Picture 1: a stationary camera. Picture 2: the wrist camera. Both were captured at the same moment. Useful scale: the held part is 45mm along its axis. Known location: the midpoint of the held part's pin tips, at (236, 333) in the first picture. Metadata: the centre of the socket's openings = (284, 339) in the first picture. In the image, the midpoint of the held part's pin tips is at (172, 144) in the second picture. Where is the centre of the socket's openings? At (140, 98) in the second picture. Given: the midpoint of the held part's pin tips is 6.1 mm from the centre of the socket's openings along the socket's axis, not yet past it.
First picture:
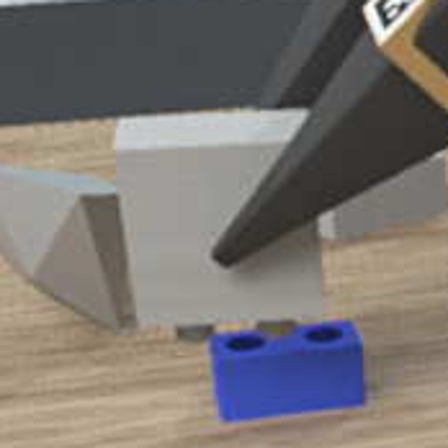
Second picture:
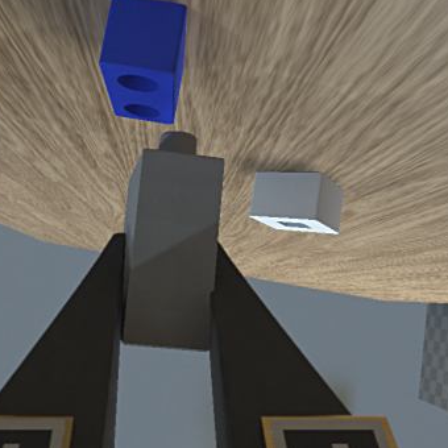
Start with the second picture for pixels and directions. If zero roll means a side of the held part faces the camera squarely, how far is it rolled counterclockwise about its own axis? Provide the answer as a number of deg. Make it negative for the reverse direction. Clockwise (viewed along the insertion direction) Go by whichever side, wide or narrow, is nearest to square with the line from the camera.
-8
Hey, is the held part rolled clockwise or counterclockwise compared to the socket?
clockwise
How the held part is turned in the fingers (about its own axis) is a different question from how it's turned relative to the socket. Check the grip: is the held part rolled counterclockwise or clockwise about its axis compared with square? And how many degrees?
clockwise, 7°
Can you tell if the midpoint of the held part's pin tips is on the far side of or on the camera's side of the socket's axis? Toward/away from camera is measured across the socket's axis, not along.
far side
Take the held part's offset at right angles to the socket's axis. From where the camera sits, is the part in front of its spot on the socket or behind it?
behind
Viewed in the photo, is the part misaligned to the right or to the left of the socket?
Right
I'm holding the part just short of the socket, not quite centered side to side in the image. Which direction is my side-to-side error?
Rightward.
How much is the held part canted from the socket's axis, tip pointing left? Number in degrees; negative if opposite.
4
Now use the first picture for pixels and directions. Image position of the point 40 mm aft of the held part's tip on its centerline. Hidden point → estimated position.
(215, 152)
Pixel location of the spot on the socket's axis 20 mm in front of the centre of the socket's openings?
(277, 252)
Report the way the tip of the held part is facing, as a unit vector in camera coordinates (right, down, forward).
[0.02, 0.82, 0.57]
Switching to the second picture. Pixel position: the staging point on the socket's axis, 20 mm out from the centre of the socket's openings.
(124, 186)
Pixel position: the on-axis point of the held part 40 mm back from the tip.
(156, 314)
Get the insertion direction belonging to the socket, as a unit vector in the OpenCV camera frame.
[0.17, -0.97, 0.16]
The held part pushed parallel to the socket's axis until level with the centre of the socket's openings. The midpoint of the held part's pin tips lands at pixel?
(177, 119)
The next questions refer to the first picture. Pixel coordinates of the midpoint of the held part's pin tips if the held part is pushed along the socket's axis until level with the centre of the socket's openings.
(239, 359)
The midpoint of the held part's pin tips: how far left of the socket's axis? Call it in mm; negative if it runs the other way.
10
